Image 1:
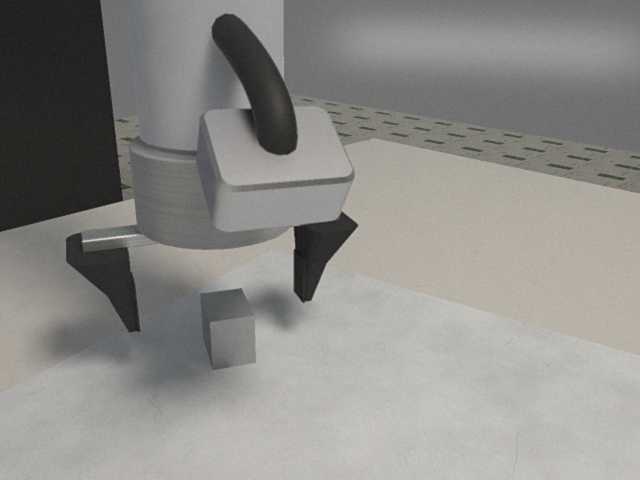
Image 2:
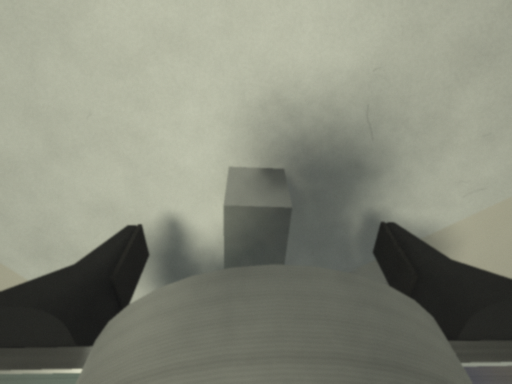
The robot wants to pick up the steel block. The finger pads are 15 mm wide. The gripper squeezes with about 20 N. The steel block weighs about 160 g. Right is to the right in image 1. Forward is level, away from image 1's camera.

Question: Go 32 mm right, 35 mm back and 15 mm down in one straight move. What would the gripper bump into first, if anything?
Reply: Nothing
